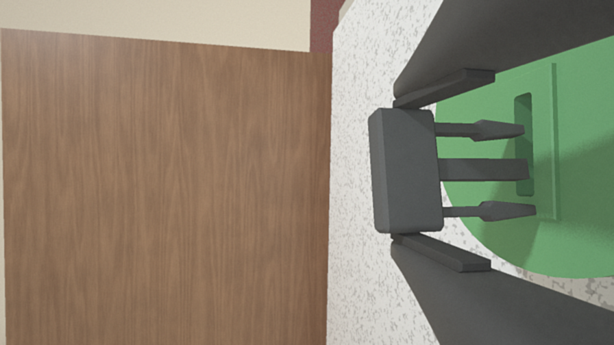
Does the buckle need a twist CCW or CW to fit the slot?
It needs a 6.9° twist CW.
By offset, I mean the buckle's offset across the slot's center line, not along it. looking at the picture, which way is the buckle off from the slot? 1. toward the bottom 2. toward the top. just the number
1
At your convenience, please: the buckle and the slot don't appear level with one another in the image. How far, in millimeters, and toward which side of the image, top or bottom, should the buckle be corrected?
Toward the top, 6.9 mm
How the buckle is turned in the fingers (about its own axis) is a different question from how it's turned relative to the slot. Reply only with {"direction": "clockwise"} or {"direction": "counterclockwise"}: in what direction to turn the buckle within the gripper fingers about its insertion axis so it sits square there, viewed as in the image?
{"direction": "clockwise"}
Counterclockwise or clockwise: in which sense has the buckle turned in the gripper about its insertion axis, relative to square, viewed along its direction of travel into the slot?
Counterclockwise
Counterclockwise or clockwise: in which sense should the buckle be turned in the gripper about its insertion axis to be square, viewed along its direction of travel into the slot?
Clockwise
